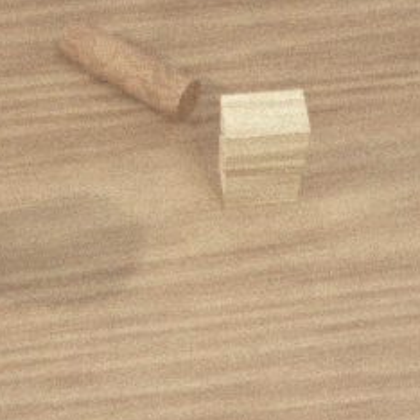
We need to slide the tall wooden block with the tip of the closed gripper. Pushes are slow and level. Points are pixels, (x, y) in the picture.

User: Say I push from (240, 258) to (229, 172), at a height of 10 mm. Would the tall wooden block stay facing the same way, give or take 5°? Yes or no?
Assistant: No
